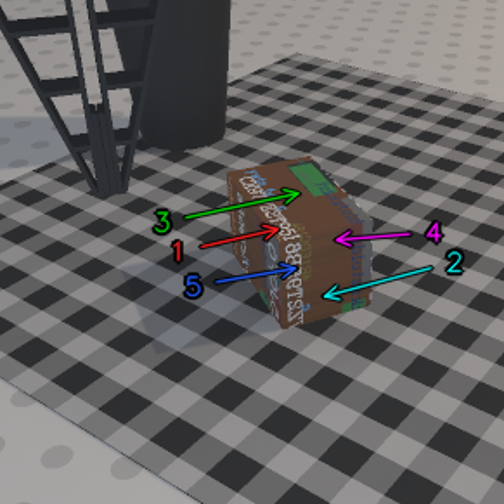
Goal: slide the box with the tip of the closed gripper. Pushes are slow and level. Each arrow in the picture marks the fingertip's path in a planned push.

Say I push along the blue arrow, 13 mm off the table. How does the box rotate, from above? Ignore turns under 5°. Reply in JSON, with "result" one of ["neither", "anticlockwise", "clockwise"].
{"result": "anticlockwise"}
